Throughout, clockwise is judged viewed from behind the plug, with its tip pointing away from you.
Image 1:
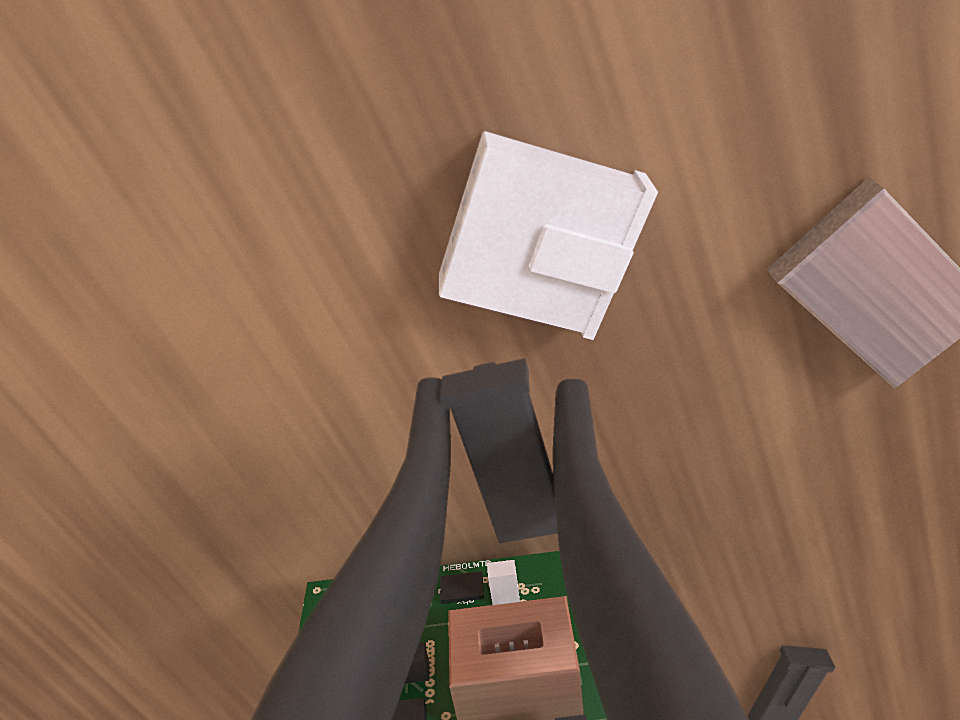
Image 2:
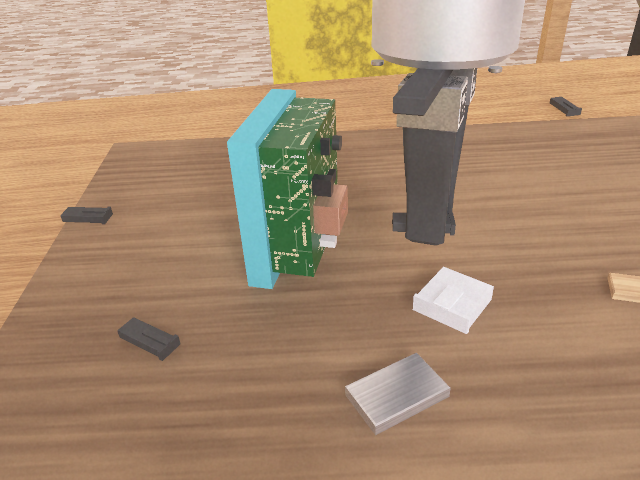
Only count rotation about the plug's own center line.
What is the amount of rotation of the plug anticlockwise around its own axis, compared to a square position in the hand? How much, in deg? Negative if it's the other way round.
-0.2
